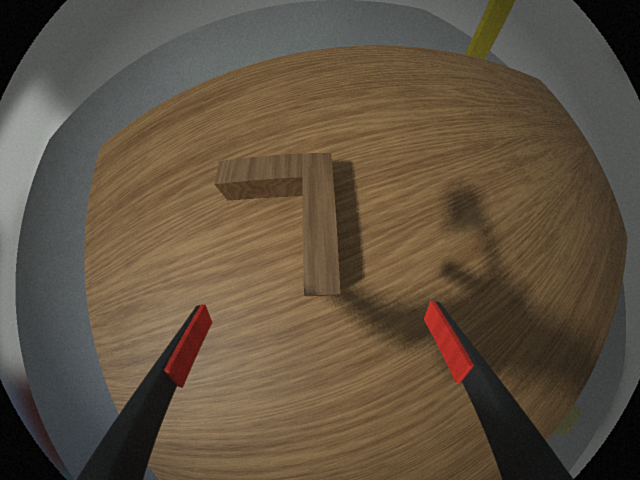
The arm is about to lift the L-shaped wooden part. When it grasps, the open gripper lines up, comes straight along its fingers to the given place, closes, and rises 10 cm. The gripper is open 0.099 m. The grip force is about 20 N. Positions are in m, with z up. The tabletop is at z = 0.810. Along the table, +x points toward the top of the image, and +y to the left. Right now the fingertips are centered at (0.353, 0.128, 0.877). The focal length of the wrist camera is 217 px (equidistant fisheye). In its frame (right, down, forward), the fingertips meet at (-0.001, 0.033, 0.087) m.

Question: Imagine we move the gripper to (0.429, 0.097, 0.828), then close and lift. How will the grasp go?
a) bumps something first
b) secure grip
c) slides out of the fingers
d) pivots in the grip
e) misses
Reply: b

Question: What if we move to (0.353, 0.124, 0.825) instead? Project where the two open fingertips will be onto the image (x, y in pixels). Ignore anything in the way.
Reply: (251, 310) and (396, 307)

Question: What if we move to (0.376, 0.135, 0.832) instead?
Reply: (233, 275) and (383, 274)

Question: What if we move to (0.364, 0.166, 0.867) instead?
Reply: (162, 284) and (341, 291)

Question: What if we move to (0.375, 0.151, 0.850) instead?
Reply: (199, 272) and (364, 273)

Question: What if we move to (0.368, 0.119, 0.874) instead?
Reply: (230, 282) and (438, 277)

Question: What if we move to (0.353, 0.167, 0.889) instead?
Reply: (133, 302) and (345, 318)

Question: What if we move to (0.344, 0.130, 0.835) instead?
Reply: (237, 325) and (393, 323)

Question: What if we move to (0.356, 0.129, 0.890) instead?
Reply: (193, 307) and (439, 304)
